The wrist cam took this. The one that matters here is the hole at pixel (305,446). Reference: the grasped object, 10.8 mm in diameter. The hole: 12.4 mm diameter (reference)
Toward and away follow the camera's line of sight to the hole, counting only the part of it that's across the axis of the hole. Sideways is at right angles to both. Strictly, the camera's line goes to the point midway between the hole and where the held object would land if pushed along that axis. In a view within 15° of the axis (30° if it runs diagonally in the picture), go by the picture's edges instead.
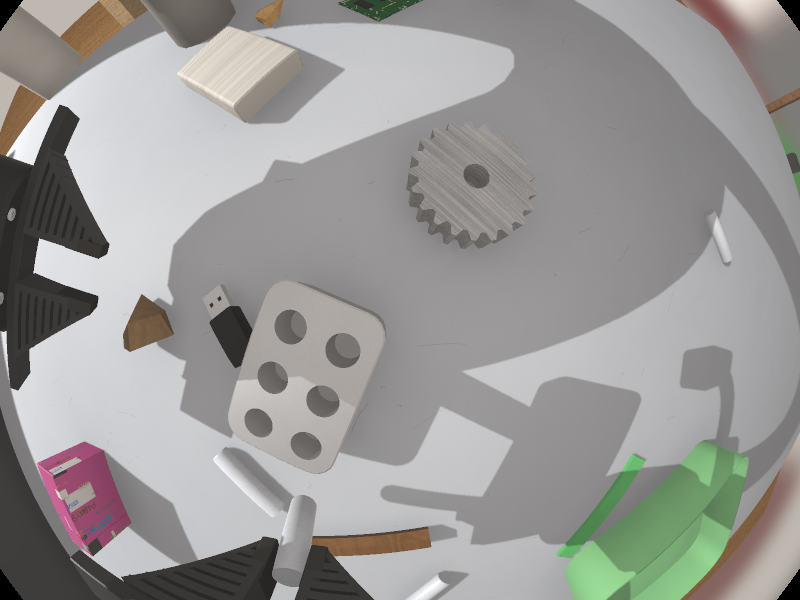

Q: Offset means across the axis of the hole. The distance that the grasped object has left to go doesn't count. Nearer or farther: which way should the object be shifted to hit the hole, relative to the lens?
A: Nearer

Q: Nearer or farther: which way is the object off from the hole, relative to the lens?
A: Farther

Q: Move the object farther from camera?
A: No

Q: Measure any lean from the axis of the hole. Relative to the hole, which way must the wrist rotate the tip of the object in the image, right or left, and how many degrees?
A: Right, 6 degrees

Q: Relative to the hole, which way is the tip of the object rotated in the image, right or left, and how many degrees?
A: Left, 6 degrees

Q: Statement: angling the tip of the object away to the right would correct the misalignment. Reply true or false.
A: true
